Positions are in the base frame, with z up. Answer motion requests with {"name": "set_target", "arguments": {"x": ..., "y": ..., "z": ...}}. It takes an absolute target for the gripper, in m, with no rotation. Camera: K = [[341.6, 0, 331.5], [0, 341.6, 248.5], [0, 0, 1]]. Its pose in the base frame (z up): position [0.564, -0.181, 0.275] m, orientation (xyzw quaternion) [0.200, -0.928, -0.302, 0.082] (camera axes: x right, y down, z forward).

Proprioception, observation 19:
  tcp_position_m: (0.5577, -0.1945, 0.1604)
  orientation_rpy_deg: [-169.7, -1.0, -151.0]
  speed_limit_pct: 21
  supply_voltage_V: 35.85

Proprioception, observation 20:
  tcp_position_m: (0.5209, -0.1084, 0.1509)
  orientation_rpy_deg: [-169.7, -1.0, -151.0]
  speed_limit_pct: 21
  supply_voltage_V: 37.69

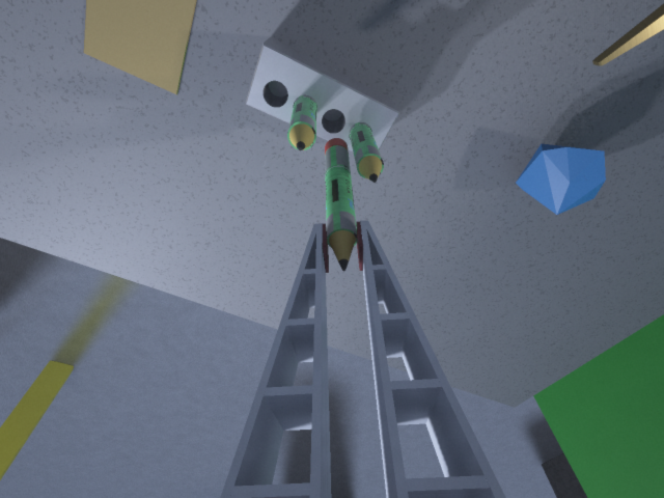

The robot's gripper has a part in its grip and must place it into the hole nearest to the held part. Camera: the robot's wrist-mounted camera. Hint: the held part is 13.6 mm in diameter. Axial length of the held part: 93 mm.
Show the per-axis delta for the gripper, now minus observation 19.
(-0.0368, 0.0861, -0.0095)
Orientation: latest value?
[-169.7, -1.0, -151.0]
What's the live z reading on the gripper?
0.1509
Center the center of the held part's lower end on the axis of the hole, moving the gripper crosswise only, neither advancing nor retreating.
{"name": "set_target", "arguments": {"x": 0.5265, "y": -0.1178, "z": 0.1509}}
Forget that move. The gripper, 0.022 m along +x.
{"name": "set_target", "arguments": {"x": 0.5429, "y": -0.1084, "z": 0.1509}}
